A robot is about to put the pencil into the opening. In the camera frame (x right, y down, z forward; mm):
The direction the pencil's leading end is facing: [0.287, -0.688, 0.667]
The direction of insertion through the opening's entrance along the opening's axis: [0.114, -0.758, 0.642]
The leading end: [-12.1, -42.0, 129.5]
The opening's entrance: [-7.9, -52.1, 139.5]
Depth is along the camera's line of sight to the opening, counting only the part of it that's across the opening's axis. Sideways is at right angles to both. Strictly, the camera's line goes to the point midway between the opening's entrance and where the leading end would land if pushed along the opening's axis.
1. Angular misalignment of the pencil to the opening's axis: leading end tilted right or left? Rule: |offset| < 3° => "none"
Right
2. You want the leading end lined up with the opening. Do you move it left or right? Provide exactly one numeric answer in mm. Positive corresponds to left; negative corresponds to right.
-2.8
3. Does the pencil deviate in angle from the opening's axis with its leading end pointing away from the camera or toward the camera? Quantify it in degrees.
Away, 0.3°
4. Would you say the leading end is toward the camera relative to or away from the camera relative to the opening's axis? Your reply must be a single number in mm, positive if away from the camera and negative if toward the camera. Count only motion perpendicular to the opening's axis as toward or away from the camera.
-0.2
